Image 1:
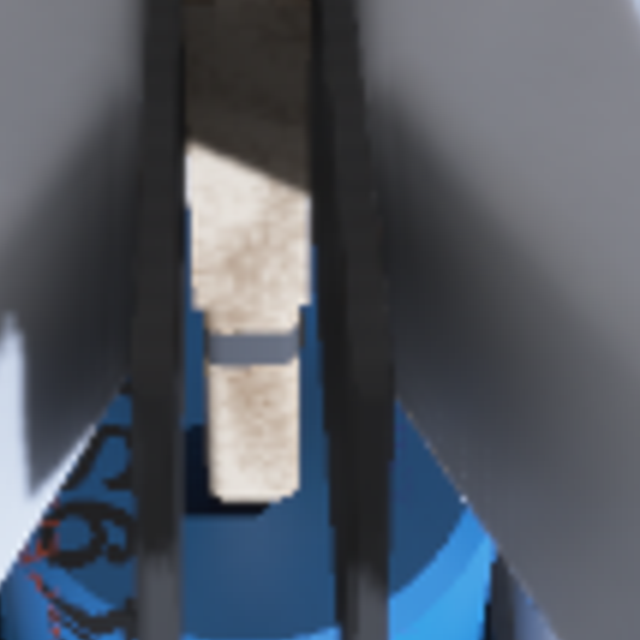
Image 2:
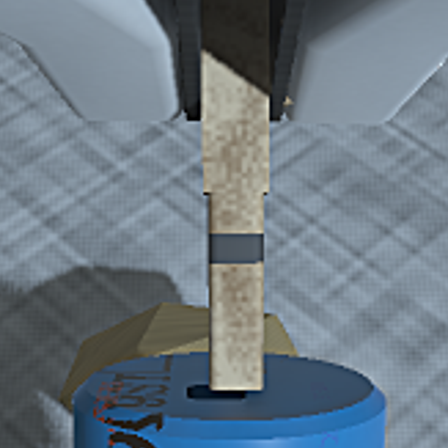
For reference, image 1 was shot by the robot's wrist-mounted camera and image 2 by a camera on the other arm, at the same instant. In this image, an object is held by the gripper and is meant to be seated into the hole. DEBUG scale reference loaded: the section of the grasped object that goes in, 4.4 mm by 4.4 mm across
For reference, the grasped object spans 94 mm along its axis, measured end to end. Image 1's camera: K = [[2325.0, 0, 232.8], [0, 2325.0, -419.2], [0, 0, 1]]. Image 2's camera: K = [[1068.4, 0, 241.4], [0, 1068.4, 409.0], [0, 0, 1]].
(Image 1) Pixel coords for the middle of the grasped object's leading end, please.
[253, 460]
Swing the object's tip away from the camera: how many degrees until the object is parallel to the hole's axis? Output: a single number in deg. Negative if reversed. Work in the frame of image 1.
+6.2
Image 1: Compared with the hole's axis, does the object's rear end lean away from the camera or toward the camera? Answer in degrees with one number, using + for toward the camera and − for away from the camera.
-6.2
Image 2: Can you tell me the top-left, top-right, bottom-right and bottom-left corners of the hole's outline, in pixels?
[187, 384], [245, 385], [246, 400], [186, 399]
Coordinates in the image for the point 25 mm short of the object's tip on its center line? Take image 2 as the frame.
[234, 70]
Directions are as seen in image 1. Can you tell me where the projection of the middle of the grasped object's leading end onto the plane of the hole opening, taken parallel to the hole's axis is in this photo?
[253, 464]
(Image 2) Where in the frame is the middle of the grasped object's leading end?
[235, 386]
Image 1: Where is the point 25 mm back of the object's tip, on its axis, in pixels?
[247, 100]
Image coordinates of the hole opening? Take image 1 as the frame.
[221, 471]
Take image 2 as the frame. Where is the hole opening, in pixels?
[216, 392]
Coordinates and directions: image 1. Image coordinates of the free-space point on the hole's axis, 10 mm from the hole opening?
[220, 359]
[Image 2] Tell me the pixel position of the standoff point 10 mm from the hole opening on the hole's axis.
[217, 270]
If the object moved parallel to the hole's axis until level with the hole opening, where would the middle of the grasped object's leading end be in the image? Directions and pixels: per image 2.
[235, 391]
